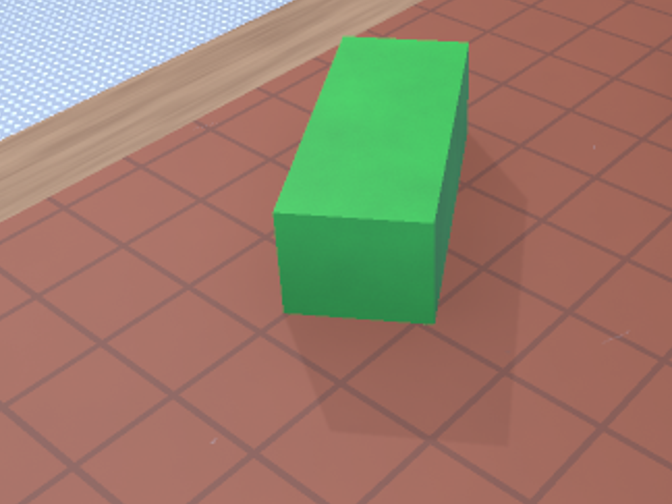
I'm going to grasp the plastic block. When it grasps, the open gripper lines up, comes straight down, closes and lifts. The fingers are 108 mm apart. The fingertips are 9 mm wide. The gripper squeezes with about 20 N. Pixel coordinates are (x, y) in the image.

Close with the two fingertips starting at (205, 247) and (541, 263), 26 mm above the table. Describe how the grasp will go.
It's held firmly, and lifts cleanly.
